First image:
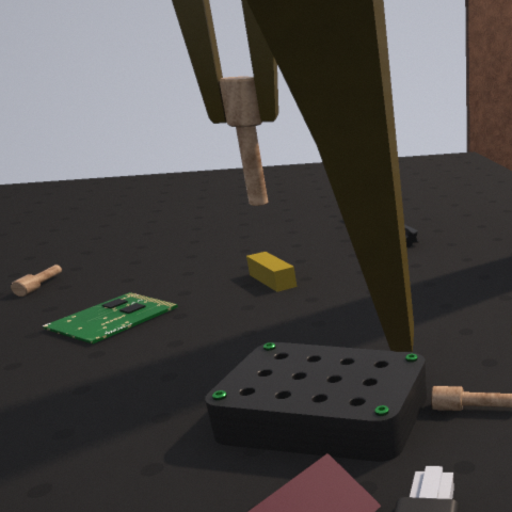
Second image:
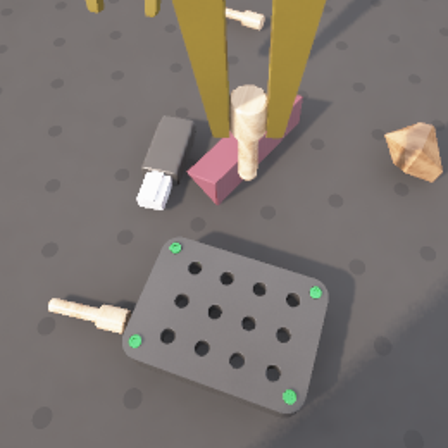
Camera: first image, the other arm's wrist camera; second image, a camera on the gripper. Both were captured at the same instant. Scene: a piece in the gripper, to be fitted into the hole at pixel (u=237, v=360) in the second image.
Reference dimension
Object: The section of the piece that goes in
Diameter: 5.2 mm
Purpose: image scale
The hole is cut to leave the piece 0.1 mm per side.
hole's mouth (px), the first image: (313, 358)
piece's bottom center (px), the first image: (258, 203)
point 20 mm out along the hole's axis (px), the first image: (307, 311)
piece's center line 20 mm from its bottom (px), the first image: (246, 129)
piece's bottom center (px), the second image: (248, 172)
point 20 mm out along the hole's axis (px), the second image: (236, 348)
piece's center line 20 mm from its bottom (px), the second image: (248, 130)
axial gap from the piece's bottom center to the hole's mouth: 69.6 mm
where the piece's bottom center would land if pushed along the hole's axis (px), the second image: (247, 260)
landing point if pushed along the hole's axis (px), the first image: (293, 411)
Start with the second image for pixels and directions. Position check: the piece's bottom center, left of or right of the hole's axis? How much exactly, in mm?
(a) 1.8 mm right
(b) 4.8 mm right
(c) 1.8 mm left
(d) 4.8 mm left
b
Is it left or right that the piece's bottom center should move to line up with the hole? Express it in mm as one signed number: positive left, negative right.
4.8
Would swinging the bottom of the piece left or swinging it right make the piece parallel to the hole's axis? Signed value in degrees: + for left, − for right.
-0.1
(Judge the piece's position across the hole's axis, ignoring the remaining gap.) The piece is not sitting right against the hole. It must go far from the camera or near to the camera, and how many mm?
Near to the camera, by 37.2 mm.
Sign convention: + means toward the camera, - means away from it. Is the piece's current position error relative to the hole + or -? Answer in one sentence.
The error is -.
